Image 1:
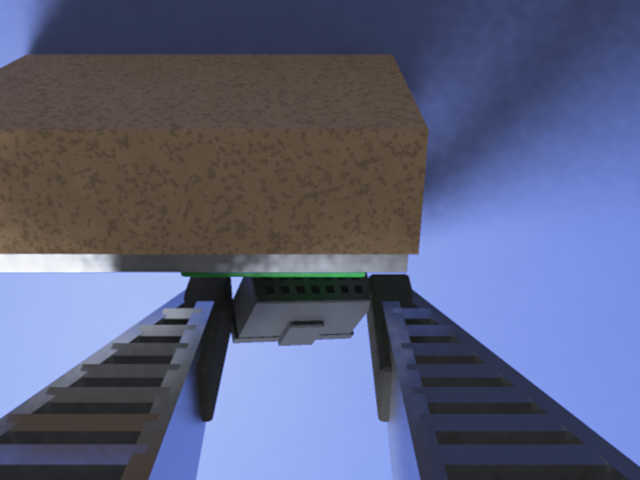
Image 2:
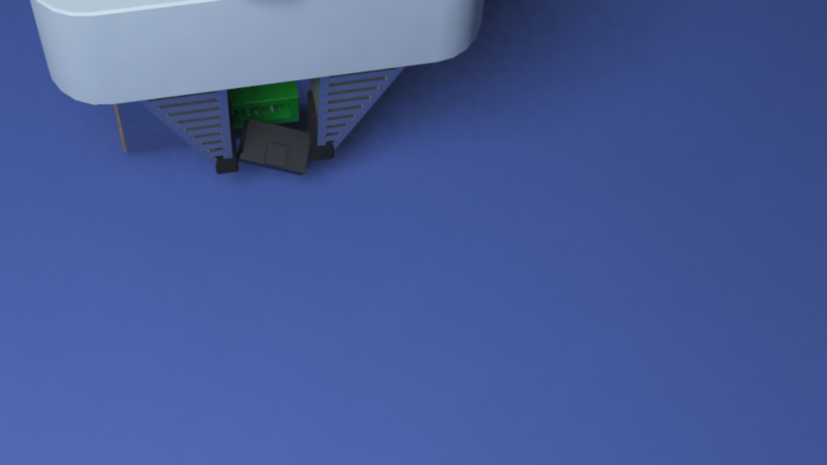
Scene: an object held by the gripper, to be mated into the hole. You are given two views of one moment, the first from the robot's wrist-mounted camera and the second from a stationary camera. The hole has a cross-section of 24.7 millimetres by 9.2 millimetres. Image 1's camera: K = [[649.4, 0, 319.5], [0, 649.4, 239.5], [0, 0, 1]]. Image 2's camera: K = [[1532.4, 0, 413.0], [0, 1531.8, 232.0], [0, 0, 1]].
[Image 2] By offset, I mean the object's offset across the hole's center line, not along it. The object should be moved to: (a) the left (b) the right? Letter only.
a
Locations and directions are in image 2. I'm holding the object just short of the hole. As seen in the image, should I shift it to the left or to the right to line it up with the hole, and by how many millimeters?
To the left, 6.9 mm
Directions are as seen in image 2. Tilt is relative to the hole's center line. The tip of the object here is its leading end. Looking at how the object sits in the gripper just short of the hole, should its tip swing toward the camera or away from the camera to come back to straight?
Its tip should swing 24° away from the camera.
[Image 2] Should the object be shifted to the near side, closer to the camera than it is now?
Yes
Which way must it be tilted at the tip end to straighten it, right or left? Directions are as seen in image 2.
left
